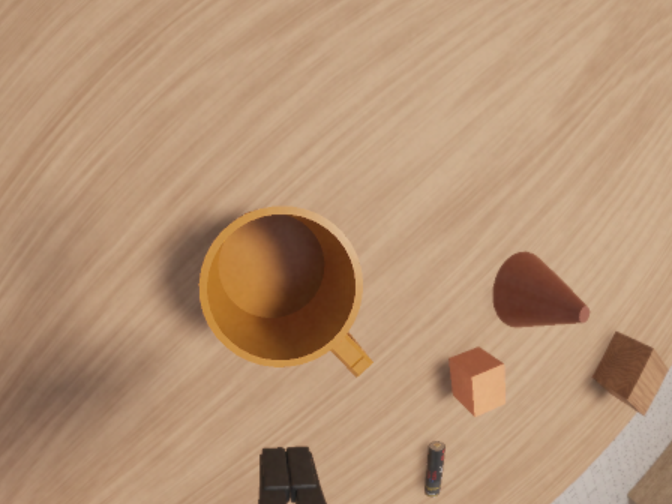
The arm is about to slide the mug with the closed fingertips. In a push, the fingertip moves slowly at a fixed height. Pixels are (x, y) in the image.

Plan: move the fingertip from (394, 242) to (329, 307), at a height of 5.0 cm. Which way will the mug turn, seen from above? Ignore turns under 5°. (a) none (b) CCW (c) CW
c
